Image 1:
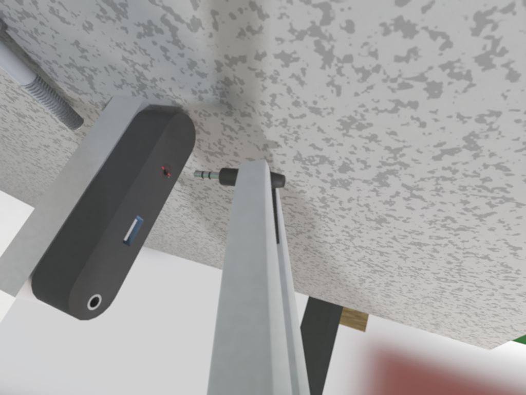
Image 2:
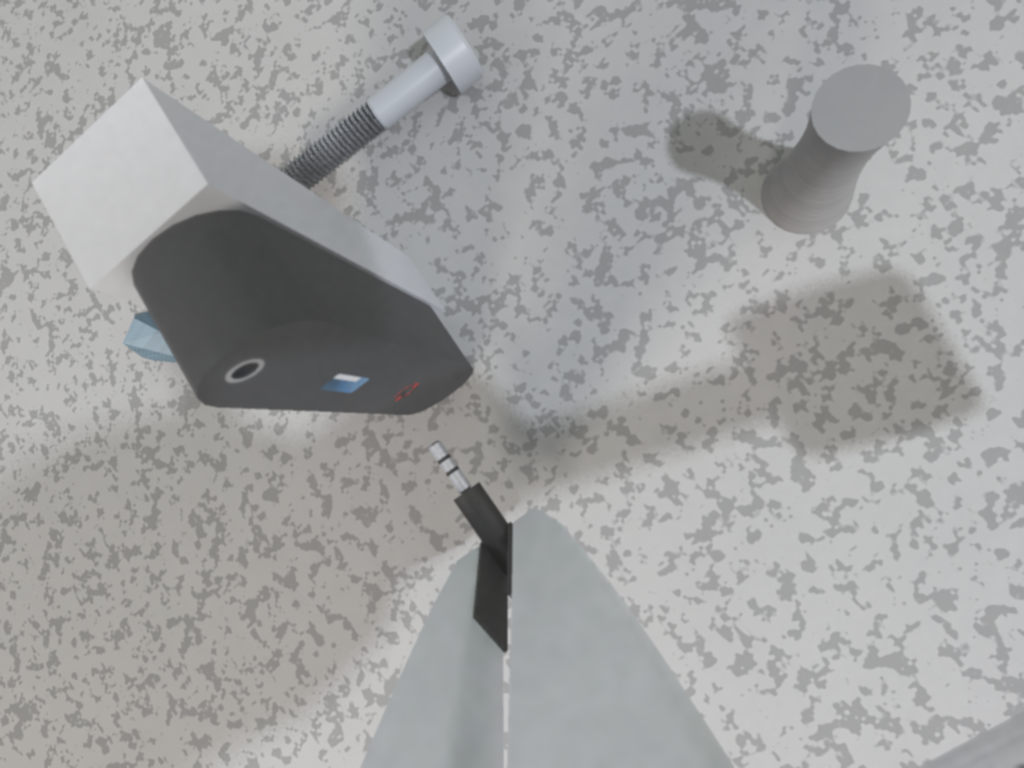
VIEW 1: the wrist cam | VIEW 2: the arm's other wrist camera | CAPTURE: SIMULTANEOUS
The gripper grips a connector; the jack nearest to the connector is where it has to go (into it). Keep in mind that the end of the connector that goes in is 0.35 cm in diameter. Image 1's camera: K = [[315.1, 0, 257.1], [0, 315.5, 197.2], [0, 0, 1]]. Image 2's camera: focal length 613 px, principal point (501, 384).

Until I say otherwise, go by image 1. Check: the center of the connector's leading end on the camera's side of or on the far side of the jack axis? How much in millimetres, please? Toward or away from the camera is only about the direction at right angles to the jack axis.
3.0 mm to the far side

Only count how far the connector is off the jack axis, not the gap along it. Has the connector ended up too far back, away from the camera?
Yes

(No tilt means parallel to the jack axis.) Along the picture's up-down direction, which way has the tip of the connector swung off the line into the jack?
Downward

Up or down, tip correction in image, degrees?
Up 5°

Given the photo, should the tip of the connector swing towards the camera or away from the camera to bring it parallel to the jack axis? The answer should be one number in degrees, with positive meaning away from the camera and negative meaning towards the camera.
+2

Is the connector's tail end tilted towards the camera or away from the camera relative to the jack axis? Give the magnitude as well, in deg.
2° away

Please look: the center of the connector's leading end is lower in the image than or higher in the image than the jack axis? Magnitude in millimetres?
1.1 mm higher

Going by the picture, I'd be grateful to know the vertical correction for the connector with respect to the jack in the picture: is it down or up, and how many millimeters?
Down, 1.1 mm

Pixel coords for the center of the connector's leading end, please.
(195, 174)

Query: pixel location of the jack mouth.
(166, 171)

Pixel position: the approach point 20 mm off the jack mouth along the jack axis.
(202, 178)

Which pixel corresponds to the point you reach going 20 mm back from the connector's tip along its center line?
(235, 177)

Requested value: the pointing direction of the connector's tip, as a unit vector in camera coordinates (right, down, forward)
[-0.93, -0.09, 0.36]

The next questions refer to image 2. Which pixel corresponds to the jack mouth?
(406, 391)

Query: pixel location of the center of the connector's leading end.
(433, 443)

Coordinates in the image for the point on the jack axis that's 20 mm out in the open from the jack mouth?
(451, 460)

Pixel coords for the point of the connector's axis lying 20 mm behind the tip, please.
(480, 511)

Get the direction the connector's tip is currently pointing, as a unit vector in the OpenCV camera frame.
[-0.58, -0.81, 0.10]

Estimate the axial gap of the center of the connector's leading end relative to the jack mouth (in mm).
13.7

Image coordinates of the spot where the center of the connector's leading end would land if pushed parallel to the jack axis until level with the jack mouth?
(403, 397)

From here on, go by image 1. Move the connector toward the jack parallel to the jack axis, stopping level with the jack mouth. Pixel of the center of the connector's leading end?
(170, 169)

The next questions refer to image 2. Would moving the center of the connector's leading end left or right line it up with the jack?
right

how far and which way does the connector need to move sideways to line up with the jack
1.3 mm right

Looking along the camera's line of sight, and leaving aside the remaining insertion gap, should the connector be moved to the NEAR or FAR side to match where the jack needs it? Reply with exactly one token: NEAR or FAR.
NEAR

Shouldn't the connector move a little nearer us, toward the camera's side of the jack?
Yes
